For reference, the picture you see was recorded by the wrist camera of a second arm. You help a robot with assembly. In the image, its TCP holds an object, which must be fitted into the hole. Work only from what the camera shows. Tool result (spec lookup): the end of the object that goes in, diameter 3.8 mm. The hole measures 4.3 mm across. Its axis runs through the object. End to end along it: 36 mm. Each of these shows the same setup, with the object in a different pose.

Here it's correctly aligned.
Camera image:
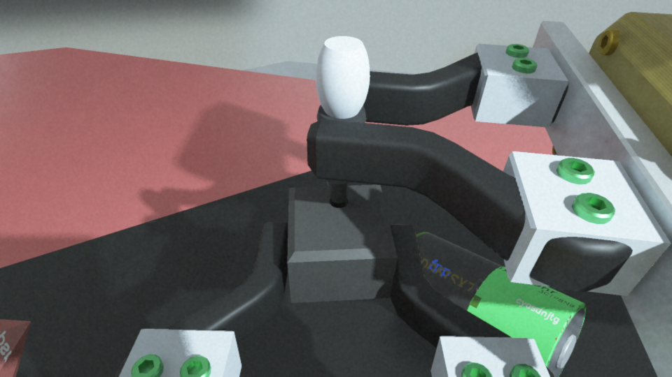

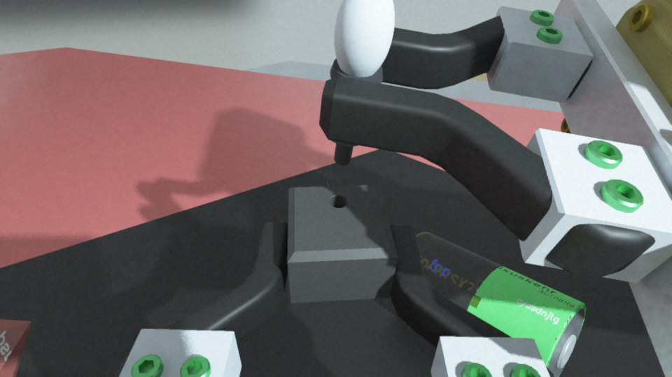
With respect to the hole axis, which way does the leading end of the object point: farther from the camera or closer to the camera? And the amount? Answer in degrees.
6.4 degrees farther

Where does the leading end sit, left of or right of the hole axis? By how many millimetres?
0 mm

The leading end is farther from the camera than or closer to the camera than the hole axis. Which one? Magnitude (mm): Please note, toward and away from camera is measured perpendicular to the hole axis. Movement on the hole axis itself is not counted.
3 mm farther
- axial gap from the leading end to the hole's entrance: 10 mm

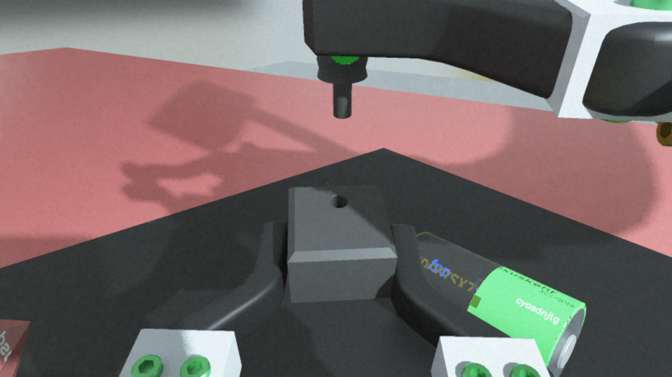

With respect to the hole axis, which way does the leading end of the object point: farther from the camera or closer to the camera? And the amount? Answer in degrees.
6.3 degrees closer

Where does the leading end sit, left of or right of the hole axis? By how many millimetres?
0 mm

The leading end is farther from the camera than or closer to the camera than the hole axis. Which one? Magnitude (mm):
3 mm farther
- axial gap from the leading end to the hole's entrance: 21 mm

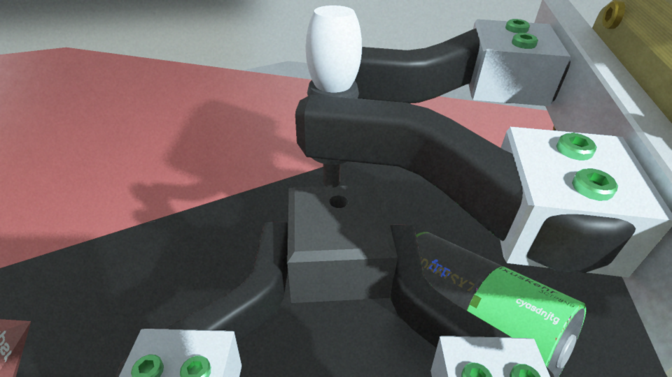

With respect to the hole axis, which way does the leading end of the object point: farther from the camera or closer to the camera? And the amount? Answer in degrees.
2.3 degrees closer

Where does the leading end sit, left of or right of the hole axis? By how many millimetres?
2 mm left

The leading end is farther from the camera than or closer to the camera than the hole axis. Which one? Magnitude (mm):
1 mm closer
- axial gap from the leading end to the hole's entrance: 6 mm
